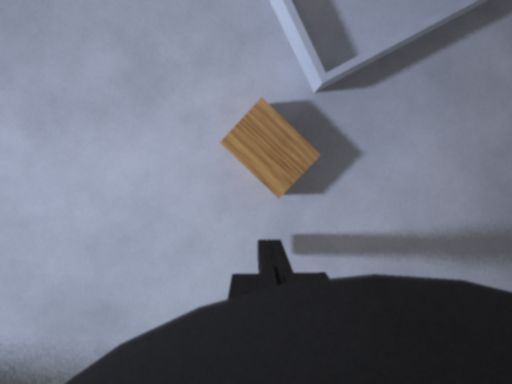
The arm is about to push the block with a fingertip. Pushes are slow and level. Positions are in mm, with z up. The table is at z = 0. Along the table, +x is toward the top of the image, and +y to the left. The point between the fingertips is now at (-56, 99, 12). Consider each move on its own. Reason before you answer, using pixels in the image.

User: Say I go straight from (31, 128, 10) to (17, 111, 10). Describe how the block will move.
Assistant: Center of mass: (269, 149)
Path: (220, 102) to (250, 128)
Looking along the push, its line passes 2 mm left of the center of mass.
That leaves almost no lever to turn it.
Answer: It slides along with almost no turn.

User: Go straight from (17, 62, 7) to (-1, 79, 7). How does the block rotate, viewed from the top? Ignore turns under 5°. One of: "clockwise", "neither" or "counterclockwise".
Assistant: Center of mass: (269, 149)
Path: (332, 128) to (302, 159)
Looking along the push, its line passes 19 mm left of the center of mass.
Pushing on the left turns it clockwise.
Answer: clockwise

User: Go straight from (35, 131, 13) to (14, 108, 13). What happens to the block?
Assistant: Center of mass: (269, 149)
Path: (213, 93) to (254, 133)
Looking along the push, its line passes 1 mm left of the center of mass.
That leaves almost no lever to turn it.
Answer: It slides along with almost no turn.

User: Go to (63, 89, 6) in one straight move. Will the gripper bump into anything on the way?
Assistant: Path of the gripper's tip: (269, 249) to (287, 49)
Height above the table: 12 mm to 6 mm
After 25 mm, a finger hits the block at (277, 197).
Answer: Yes

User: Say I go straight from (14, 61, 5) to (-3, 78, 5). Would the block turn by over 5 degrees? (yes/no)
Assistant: Center of mass: (269, 149)
Path: (331, 133) to (304, 162)
Looking along the push, its line passes 21 mm left of the center of mass.
Pushing on the left turns it clockwise.
Answer: yes
